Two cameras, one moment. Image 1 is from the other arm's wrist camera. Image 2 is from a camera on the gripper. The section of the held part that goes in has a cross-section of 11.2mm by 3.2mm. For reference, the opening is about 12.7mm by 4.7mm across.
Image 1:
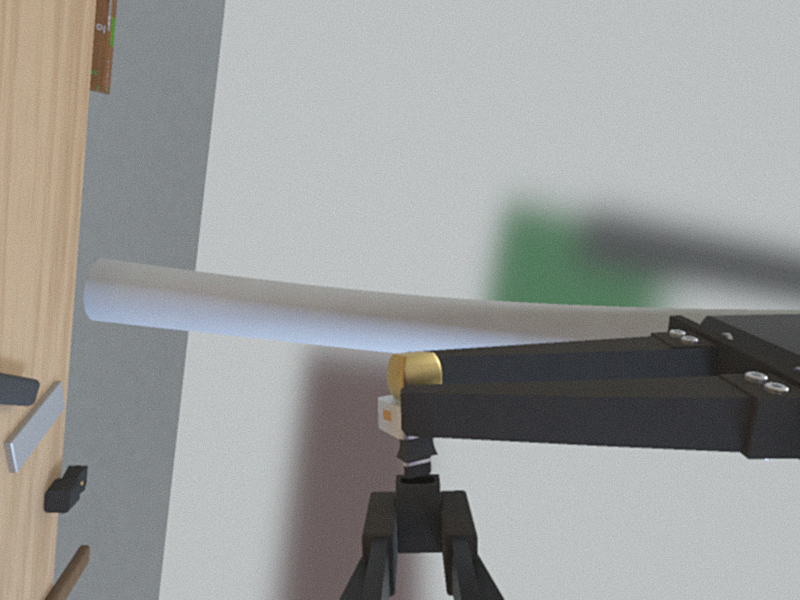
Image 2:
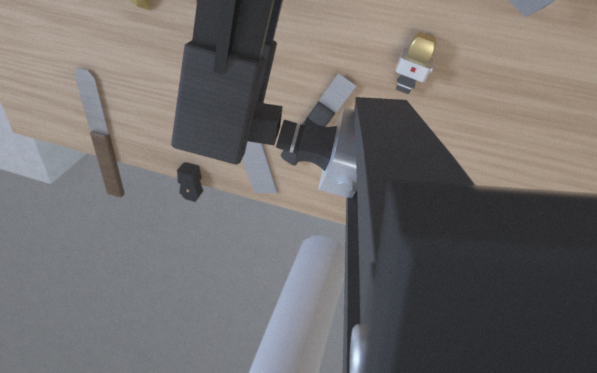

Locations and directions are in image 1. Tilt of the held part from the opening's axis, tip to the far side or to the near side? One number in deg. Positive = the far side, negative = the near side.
-9
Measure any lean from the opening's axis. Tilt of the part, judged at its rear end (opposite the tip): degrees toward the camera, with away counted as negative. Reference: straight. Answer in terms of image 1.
-9°
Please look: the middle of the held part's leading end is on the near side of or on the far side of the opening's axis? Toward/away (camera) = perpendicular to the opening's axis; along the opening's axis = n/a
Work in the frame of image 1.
Far side
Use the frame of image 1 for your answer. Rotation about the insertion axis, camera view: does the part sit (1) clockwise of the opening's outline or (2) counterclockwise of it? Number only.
2
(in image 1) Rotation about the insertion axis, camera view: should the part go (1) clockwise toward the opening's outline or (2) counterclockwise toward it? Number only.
1
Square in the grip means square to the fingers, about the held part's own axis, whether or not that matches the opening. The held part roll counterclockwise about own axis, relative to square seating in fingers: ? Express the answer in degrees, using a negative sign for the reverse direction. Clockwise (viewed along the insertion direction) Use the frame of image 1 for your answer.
30
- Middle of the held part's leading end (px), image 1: (418, 474)
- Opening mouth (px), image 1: (417, 480)
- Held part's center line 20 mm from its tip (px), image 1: (415, 420)
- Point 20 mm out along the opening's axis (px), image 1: (416, 427)
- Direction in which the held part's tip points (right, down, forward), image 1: [0.04, 1.00, 0.00]
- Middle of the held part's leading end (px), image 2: (279, 133)
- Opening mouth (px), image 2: (278, 125)
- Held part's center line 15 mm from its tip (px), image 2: (324, 146)
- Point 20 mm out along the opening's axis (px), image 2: (341, 134)
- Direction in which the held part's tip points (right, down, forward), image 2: [-0.96, -0.28, -0.07]
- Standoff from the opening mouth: 1 mm
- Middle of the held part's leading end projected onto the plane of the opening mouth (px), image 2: (277, 132)
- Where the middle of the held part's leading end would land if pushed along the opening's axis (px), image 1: (418, 476)
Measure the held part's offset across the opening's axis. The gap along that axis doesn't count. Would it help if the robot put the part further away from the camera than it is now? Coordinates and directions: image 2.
No
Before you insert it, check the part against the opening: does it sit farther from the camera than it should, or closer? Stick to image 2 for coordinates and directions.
Farther
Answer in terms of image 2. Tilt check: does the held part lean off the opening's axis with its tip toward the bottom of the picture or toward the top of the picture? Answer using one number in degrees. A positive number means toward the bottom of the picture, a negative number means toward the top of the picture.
-8
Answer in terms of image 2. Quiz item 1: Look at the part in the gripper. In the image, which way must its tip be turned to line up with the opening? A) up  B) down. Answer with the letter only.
B
